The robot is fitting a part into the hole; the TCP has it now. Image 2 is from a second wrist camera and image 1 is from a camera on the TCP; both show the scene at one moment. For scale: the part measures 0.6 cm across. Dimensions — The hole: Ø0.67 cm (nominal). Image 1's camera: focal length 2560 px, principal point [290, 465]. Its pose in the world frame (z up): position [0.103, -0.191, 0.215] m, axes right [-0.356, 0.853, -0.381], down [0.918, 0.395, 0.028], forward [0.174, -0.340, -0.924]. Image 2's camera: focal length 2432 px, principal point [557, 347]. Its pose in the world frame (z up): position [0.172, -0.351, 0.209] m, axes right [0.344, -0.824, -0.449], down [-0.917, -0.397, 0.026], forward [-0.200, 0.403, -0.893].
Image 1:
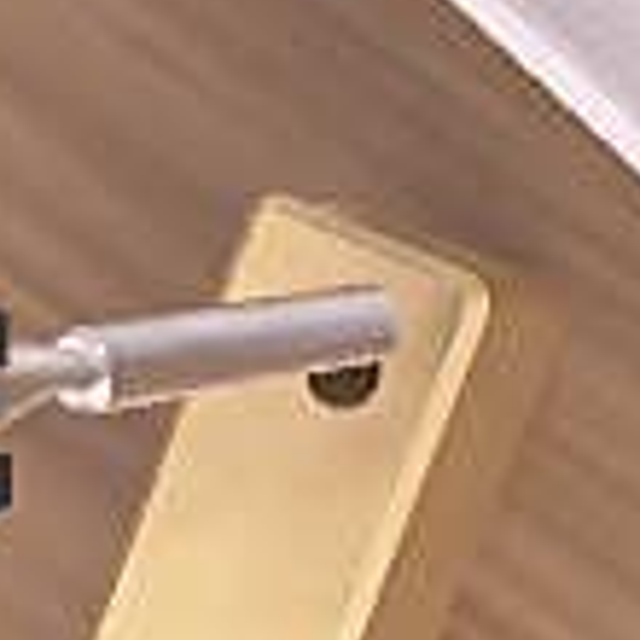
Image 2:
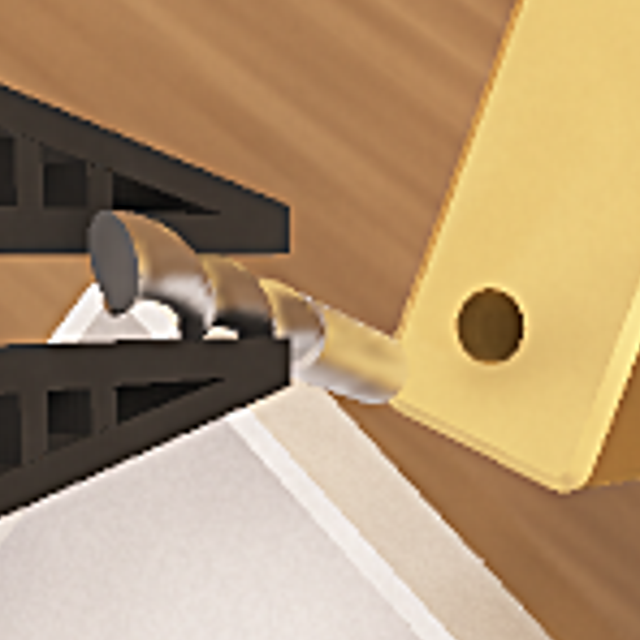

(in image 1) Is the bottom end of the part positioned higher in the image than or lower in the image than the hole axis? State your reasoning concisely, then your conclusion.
Leading end at [373, 321], hole at [342, 368]
Gap along the axis ≈ 9.1 mm
Pushed straight in, it lands at [414, 324]
Its miss has a component of 47.4 px toward the top of the picture
Scale that way ≈ 12.54 px/mm
Offset = 47.4 / 12.54 = 3.8 mm
So: higher
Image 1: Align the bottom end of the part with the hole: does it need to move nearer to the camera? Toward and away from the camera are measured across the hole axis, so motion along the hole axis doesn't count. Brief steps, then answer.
Image 1: leading end at [373, 321], hole at [342, 368]
Image 2: leading end at [375, 369], hole at [490, 326]
Let g be the gap along the axis, d the offset away from image 1's camera, and s the offset downward in image 1
s ≈ -3.8 mm
In image 1 it looks -2.3 mm out along the axis: 0.36 g + 0.93 d + 0.02 s = -2.3
In image 2 it looks 9.8 mm out along the axis: 0.47 g - 0.88 d - 0.08 s = 9.8
Solving: g = 9.1 mm, d = -5.9 mm
So: no
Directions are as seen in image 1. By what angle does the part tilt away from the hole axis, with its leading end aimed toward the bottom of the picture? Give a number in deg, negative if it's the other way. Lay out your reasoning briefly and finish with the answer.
Leading end at [373, 321]
30 mm back along its center line: [92, 368]
If it were straight, that would be at [212, 310]
The difference has a component of 62.8 px toward the bottom of the picture
At about 15.09 px/mm, that's 62.8 / 15.09 = 4.2 mm
Its tail end leans asin(4.2 / 30) = 8° that way, so its leading end points toward the top of the picture
So: -8
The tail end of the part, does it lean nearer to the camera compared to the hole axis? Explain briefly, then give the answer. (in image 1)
If it were straight, the part would be seen about 21° from end-on
It's seen about 40° from end-on
Its tail end leans 40 - 21 = 19° further from the camera, so its leading end points nearer to the camera
So: no
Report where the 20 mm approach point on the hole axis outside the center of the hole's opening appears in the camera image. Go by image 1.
[243, 366]
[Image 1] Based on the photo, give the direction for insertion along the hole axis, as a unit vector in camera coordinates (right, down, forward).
[0.38, -0.03, 0.92]
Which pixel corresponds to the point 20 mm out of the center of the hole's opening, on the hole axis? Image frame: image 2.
[370, 331]
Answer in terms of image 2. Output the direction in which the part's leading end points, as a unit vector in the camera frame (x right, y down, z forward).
[0.13, 0.09, 0.99]
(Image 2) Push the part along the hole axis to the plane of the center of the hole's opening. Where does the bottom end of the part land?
[429, 365]
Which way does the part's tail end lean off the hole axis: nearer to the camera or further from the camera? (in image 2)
nearer
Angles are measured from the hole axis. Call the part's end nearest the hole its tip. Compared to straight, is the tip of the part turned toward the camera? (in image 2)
No
